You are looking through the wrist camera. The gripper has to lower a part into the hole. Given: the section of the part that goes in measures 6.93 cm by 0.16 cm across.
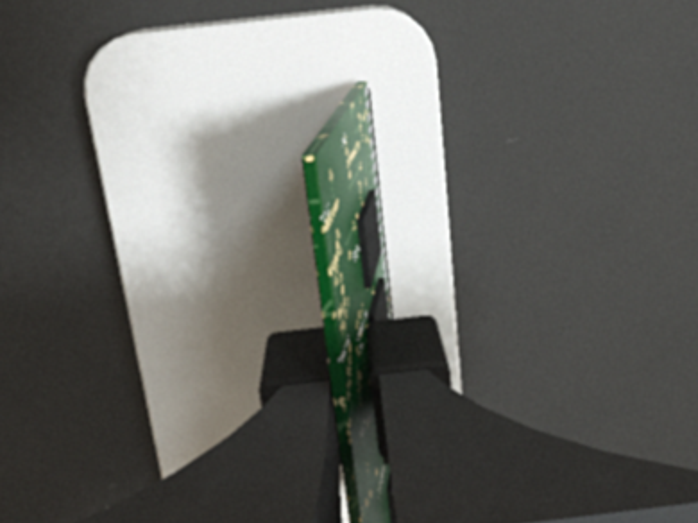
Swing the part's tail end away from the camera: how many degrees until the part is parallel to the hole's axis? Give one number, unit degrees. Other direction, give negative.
-0.1
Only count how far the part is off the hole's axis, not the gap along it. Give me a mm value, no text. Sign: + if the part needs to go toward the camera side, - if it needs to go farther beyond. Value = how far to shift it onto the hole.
-2.0
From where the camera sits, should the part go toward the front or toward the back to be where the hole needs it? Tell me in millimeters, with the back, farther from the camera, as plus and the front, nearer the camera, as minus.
+2.0 mm
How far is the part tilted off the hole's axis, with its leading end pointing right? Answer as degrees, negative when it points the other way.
9.7
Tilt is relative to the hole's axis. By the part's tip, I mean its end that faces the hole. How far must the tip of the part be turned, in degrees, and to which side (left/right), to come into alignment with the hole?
9.7 degrees, left
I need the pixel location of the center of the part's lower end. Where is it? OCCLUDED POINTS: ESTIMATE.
[383, 288]
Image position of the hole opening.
[384, 294]
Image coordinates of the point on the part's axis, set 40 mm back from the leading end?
[348, 424]
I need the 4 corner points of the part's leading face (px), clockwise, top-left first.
[358, 89], [368, 88], [406, 461], [397, 461]
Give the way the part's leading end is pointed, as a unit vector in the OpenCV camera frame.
[0.11, -0.32, 0.94]
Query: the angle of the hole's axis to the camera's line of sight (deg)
23.4°
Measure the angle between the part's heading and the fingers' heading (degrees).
9.7°
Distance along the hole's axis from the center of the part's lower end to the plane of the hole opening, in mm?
2.5 mm
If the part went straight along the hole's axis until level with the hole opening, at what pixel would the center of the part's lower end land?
[383, 283]
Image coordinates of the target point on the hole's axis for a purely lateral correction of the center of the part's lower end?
[385, 300]
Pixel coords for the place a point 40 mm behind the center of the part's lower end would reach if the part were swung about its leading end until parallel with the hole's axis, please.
[403, 417]
